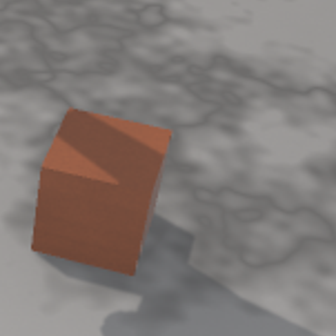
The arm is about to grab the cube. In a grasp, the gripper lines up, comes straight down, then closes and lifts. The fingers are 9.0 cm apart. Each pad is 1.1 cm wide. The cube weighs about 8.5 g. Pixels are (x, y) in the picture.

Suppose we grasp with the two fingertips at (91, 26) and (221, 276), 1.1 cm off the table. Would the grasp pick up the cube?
No.
